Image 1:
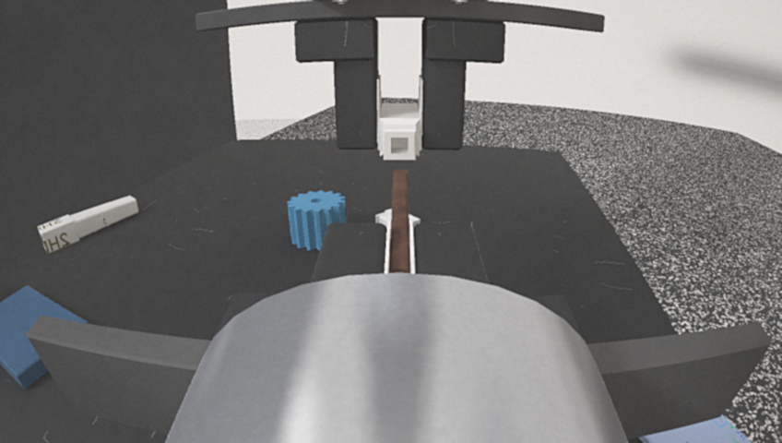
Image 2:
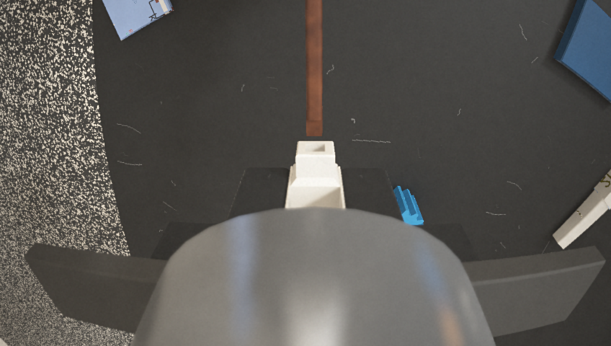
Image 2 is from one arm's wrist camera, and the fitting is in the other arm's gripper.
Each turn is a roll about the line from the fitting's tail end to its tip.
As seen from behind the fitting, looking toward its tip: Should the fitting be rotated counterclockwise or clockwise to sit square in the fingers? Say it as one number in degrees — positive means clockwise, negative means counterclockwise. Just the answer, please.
0
